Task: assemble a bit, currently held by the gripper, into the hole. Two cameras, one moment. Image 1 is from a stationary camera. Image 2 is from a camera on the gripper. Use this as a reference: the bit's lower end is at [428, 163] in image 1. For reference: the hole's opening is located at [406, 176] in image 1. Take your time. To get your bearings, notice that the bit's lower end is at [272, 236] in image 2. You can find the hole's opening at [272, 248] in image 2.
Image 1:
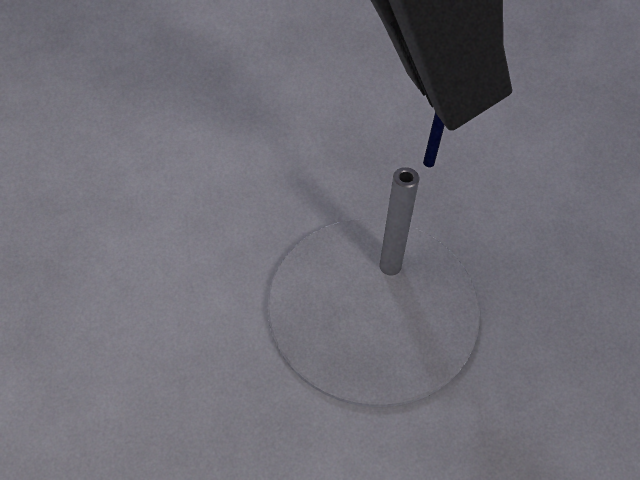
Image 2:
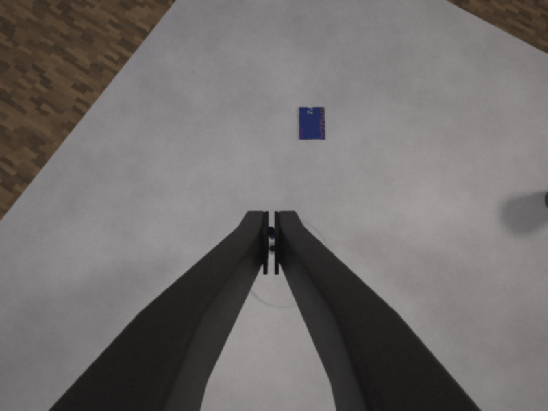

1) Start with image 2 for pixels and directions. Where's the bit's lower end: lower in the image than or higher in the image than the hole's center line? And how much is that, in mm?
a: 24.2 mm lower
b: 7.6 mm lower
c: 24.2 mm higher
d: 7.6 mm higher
d
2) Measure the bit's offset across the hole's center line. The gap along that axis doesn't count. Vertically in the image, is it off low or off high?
High
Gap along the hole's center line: 2.2 mm
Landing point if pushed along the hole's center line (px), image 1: [427, 168]
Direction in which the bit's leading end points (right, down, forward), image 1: [-0.05, 0.59, 0.81]
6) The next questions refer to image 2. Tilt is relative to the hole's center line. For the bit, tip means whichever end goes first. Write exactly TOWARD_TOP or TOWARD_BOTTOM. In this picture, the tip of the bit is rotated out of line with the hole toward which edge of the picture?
TOWARD_BOTTOM
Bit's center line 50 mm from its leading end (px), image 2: [271, 230]
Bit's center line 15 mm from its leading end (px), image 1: [437, 129]
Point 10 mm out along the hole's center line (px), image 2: [272, 248]
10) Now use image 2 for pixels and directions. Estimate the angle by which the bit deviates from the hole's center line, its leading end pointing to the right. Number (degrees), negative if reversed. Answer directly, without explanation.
1
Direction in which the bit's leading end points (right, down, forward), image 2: [0.00, 0.18, 0.98]
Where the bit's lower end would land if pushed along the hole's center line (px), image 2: [272, 236]
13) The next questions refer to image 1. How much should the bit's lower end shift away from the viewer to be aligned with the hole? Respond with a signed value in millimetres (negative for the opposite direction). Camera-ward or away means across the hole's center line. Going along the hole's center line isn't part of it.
-4.7
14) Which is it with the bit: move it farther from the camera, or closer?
Move it closer to the camera, 4.7 mm.
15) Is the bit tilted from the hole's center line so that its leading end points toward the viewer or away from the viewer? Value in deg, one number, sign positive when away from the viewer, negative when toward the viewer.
-2
